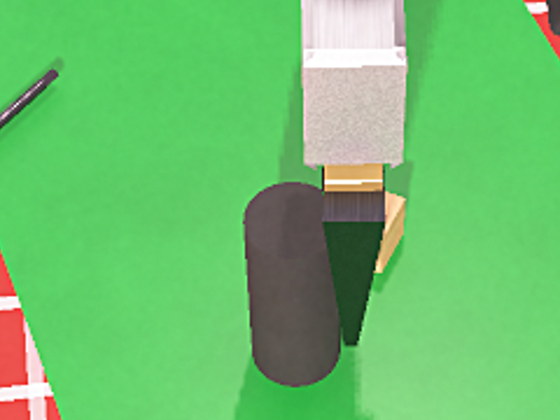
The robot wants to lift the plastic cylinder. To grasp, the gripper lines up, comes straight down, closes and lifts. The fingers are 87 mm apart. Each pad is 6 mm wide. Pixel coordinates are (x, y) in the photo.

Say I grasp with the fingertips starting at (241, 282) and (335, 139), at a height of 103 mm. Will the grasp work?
No.
